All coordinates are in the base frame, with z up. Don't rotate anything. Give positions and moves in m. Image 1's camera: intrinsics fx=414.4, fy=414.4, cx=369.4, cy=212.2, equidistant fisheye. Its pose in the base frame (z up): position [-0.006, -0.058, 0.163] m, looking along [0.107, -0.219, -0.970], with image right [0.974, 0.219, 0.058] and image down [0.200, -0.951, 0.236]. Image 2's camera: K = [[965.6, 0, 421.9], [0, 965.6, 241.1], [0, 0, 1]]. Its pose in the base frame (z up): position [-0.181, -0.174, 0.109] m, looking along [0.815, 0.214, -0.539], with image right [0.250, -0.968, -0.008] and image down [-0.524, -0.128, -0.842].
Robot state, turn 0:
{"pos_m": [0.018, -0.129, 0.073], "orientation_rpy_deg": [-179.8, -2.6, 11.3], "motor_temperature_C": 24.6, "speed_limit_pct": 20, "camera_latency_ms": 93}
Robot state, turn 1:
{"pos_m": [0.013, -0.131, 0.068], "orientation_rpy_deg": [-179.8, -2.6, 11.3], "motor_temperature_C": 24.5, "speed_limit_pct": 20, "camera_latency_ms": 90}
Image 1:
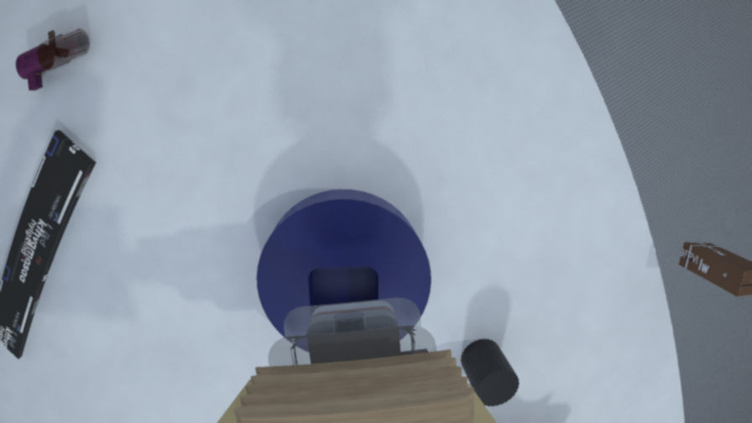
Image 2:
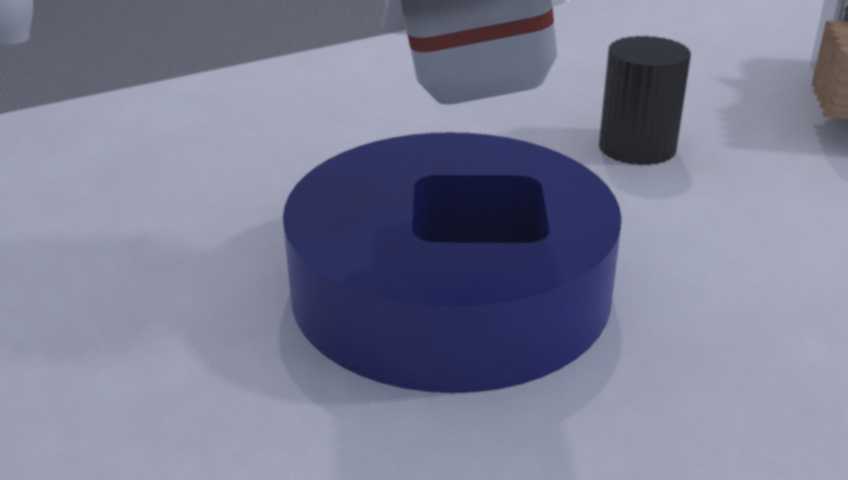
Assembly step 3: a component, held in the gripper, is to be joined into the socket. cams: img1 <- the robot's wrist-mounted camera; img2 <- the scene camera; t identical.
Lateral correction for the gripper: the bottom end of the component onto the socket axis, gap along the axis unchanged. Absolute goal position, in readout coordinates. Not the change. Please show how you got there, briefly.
Now at [0.013, -0.131, 0.068]
Move by [-0.004, 0.000, 0.000]
x: 0.013 - 0.004 = 0.009
y: -0.131 + 0.000 = -0.131
z: 0.068 + 0.000 = 0.068
Answer: [0.009, -0.131, 0.068]
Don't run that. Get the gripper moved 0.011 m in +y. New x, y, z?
[0.013, -0.120, 0.068]
